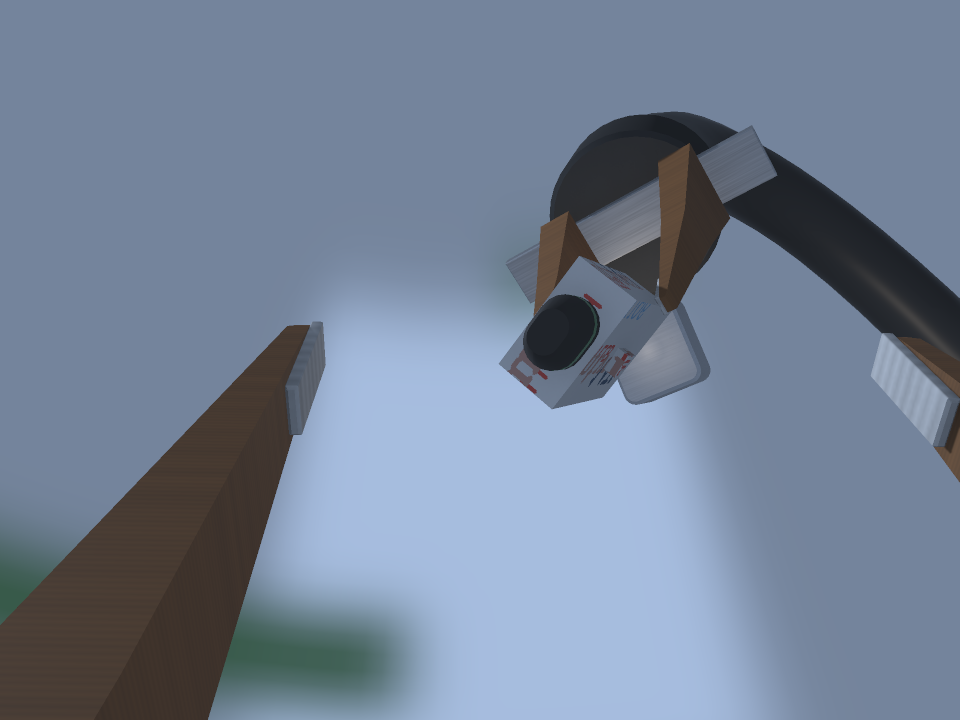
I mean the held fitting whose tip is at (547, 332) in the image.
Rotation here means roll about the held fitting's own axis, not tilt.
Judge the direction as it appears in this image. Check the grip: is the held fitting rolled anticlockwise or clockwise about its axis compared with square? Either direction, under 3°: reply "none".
anticlockwise
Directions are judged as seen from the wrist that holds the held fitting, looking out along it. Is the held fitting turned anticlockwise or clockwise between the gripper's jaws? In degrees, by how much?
27° clockwise
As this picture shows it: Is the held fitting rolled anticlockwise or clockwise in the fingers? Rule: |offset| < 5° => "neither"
anticlockwise
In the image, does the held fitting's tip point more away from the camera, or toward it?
toward
